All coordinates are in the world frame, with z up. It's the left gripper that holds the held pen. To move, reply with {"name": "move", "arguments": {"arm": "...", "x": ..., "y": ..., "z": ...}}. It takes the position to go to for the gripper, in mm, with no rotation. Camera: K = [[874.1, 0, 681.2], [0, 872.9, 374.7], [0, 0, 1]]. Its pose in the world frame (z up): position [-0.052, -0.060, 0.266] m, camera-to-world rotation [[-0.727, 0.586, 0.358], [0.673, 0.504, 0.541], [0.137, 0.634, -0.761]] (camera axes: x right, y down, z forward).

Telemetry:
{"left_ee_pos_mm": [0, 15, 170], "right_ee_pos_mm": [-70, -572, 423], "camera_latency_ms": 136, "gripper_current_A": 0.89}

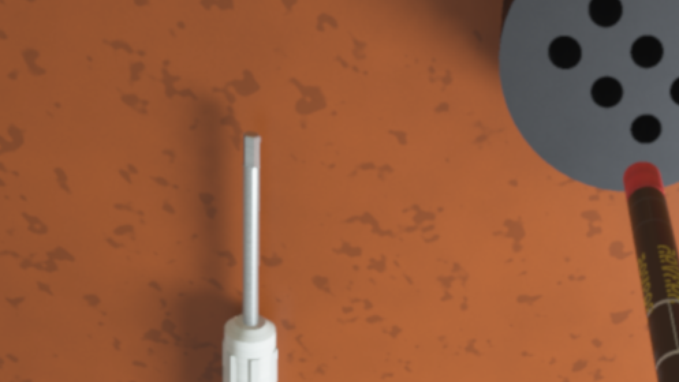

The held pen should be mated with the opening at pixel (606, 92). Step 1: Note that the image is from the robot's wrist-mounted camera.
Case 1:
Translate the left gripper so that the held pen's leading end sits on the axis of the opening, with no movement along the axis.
{"name": "move", "arguments": {"arm": "left", "x": 7, "y": 17, "z": 170}}
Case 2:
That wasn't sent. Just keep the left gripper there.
{"name": "move", "arguments": {"arm": "left", "x": 0, "y": 15, "z": 170}}
